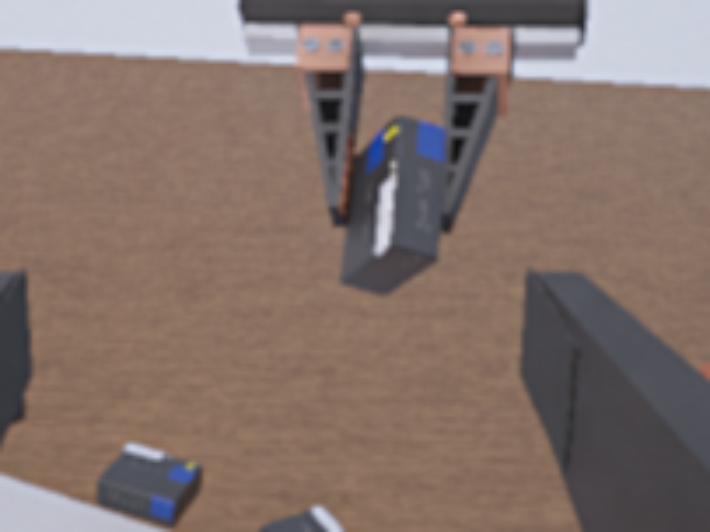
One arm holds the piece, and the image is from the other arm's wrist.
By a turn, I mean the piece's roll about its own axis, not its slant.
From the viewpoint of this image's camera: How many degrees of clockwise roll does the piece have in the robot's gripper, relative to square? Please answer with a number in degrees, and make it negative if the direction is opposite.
30.3
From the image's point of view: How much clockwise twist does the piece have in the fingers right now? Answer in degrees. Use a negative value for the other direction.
30.3
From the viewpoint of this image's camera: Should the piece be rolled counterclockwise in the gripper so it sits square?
yes
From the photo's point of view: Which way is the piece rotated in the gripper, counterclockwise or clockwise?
clockwise
